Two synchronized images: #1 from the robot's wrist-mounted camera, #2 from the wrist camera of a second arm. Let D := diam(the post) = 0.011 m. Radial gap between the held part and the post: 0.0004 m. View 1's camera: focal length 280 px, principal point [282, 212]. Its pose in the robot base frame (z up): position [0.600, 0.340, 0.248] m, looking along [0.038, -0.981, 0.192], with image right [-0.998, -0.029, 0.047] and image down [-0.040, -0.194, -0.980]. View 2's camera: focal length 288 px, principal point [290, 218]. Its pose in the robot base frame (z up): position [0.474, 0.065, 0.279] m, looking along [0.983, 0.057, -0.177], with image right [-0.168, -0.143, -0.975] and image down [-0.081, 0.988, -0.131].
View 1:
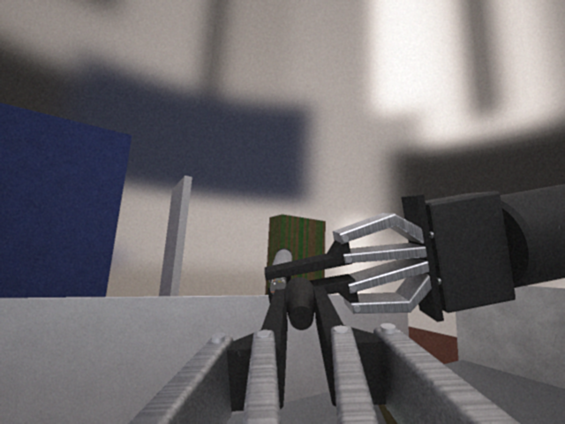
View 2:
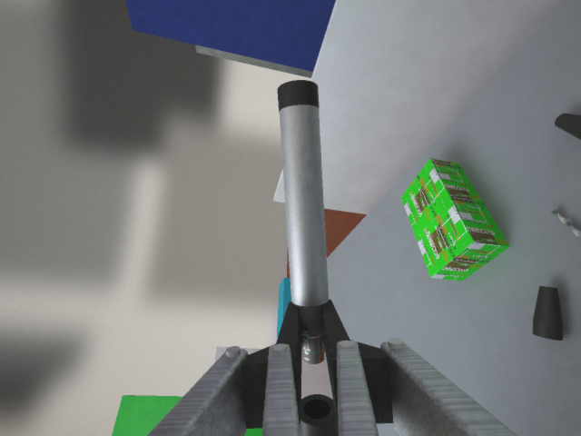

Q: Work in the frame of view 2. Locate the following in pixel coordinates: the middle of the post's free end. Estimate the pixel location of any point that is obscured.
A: [313, 357]
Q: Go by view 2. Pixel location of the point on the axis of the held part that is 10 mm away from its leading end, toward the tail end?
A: [318, 429]
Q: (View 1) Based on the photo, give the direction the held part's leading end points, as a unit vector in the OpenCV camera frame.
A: [0.04, -0.02, 1.00]
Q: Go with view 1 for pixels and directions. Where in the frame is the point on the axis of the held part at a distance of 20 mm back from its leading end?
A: [300, 302]
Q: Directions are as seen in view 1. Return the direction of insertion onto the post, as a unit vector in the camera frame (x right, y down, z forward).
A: [0.04, -0.02, 1.00]
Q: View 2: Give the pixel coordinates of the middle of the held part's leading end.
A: [317, 408]
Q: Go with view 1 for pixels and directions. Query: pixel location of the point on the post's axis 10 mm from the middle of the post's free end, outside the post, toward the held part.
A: [277, 292]
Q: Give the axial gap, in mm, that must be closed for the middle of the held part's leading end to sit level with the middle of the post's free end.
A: 15 mm
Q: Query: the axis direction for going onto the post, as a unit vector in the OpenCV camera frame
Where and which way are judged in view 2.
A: [-0.06, -0.99, -0.09]
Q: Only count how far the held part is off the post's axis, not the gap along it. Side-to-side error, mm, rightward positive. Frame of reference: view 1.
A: 14 mm
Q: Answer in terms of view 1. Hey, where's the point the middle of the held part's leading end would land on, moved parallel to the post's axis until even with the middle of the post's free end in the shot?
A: [298, 285]
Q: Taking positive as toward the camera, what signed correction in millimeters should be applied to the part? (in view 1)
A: -3 mm
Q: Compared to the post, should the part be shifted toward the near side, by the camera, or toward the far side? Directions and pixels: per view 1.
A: Toward the far side, 3 mm.
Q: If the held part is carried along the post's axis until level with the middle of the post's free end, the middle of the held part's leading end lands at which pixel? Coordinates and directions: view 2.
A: [315, 376]
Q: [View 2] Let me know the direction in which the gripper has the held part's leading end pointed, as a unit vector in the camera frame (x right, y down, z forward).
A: [-0.06, -0.99, -0.09]
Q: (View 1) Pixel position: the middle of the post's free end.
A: [277, 288]
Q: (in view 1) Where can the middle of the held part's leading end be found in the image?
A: [299, 292]
